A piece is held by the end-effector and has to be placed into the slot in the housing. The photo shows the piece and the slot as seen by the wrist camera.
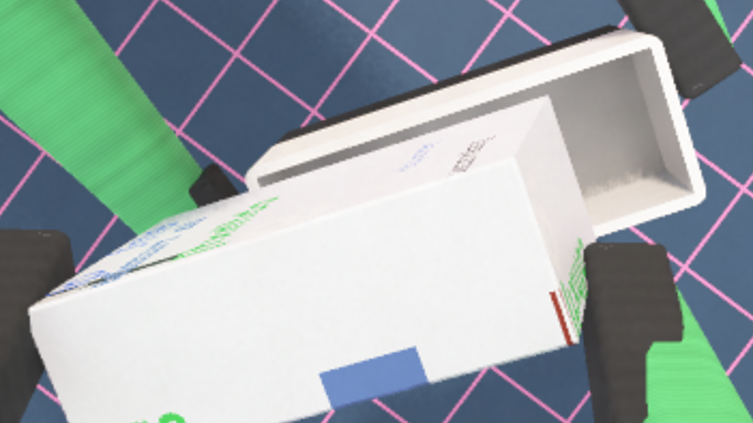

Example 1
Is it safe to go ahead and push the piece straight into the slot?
No. Tilt the piece's tail end 9.8° right and 3.2° toward the top of the picture, pivoting on its leading end. Move the piece 12 mm right and 4 mm toward the top of the picture. Then push it straight in.

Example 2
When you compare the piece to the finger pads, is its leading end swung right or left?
Right

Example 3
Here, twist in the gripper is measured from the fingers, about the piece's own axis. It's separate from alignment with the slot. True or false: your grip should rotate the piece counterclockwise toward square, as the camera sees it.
False

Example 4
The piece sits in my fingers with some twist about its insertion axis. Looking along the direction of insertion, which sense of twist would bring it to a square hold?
Clockwise

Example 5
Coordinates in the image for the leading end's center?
(375, 227)

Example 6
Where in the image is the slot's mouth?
(476, 185)

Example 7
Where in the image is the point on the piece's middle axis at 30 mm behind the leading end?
(305, 307)

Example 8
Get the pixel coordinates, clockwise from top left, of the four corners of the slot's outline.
(256, 178), (650, 46), (695, 193), (308, 319)

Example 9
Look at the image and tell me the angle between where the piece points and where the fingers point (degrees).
19.5°

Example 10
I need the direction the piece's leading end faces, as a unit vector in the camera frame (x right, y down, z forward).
[0.16, -0.23, 0.96]

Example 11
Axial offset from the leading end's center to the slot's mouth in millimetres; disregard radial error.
Unclear from nearly end-on: probably 0 to 11 mm. A side view would settle it.

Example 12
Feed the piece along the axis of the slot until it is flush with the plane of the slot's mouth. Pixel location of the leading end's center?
(377, 216)

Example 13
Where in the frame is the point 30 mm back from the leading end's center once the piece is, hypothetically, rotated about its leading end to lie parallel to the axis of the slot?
(358, 291)

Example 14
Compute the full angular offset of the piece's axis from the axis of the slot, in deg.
10.3°
